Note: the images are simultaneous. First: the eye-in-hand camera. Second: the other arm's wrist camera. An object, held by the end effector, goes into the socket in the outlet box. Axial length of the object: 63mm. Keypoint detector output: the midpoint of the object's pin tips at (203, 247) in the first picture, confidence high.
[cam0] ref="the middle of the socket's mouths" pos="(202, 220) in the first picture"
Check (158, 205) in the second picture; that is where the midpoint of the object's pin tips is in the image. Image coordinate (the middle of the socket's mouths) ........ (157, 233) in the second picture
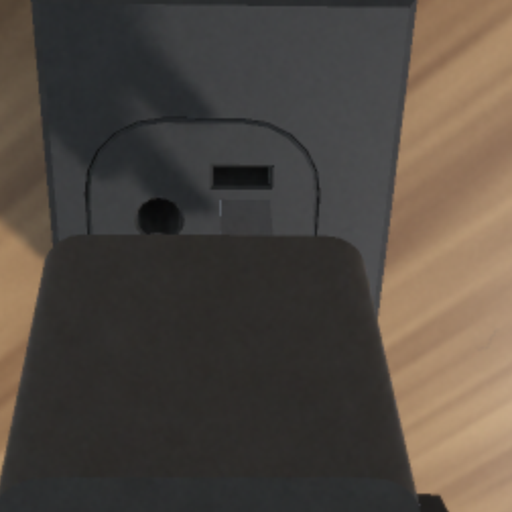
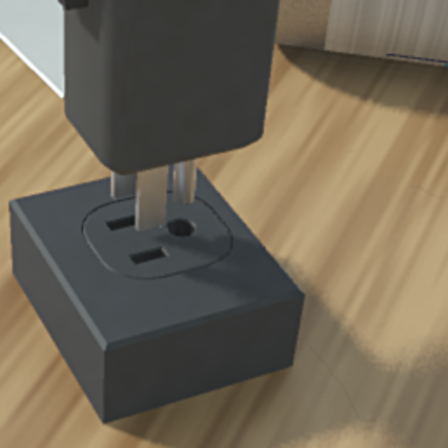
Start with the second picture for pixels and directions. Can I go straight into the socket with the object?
Yes. It's lined up and straight, so slide it straight in.
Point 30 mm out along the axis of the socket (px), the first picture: (204, 347)
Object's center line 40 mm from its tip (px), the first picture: (205, 447)
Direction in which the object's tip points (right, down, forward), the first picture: [-0.02, -0.63, 0.78]
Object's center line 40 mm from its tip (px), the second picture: (168, 33)
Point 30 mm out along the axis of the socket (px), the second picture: (164, 114)
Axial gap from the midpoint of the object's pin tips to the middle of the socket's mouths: 7 mm
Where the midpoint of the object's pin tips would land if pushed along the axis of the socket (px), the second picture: (157, 233)
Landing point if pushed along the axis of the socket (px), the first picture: (203, 219)
